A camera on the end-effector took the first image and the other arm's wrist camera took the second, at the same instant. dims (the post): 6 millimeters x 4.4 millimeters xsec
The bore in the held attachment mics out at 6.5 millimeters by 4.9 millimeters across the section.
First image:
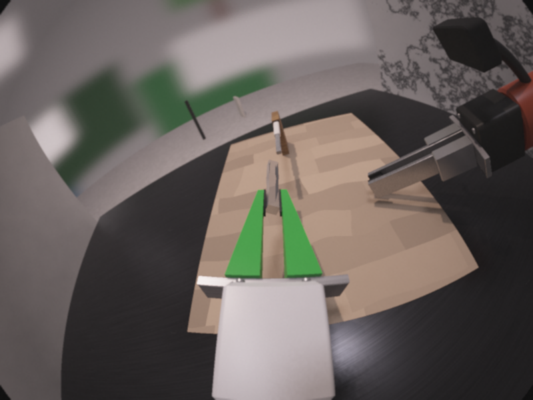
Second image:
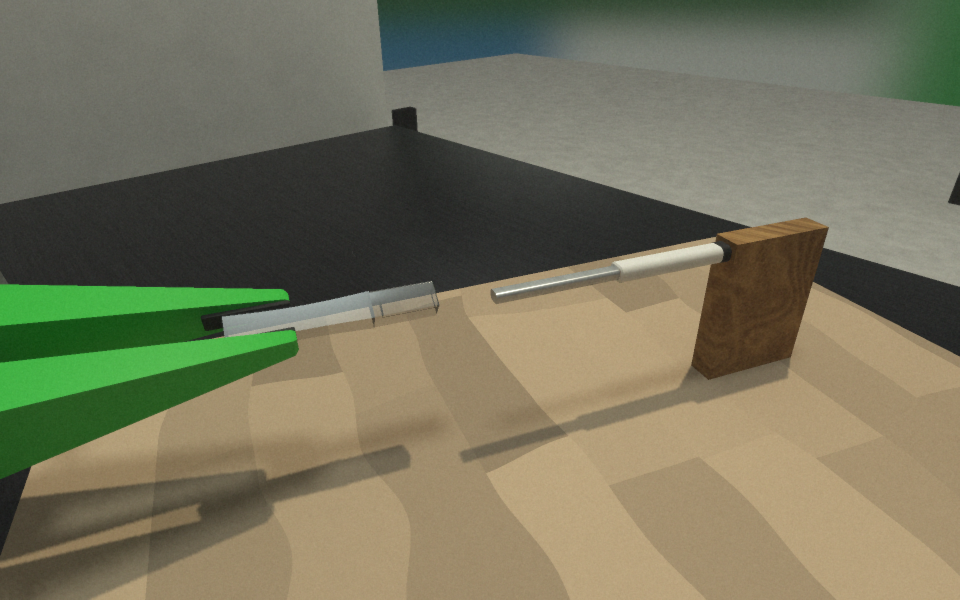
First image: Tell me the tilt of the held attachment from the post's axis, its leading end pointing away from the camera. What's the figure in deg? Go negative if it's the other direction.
-0.2
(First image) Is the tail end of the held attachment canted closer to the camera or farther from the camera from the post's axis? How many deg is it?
0.2° farther
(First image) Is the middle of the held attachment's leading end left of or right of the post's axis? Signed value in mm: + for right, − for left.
-7.9
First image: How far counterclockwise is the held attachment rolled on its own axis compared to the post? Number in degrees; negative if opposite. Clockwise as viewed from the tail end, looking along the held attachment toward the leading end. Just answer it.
-35.9
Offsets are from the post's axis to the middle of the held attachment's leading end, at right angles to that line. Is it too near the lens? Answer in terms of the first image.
No
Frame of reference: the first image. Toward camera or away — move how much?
2.7 mm toward the camera.
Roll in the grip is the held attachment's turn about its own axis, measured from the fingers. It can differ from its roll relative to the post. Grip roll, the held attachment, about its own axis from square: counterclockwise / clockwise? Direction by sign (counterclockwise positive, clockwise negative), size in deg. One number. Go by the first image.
-20.3
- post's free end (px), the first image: (278, 152)
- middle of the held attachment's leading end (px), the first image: (272, 163)
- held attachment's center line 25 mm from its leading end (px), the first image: (272, 177)
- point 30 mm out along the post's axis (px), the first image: (280, 166)
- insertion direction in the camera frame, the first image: [0.01, -0.66, 0.75]
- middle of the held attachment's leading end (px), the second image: (434, 298)
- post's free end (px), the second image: (493, 296)
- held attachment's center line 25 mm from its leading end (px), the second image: (365, 310)
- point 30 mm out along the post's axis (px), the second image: (412, 312)
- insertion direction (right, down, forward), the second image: [0.94, -0.18, 0.30]
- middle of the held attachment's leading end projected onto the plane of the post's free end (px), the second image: (485, 288)
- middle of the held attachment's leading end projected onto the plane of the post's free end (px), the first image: (272, 155)
